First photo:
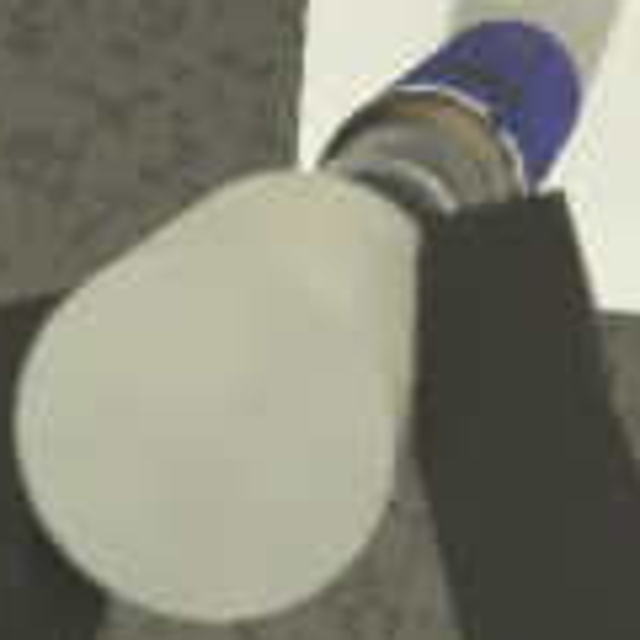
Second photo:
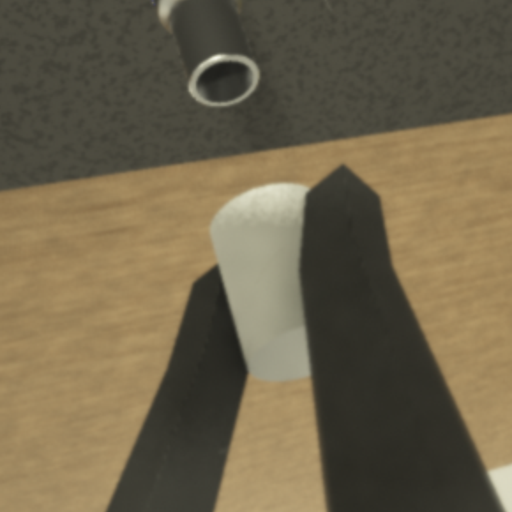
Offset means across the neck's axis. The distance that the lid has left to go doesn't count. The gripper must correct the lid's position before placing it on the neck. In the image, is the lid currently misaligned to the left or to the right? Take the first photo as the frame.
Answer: To the right
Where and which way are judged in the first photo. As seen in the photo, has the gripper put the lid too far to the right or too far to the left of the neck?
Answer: It has put it too far to the right.
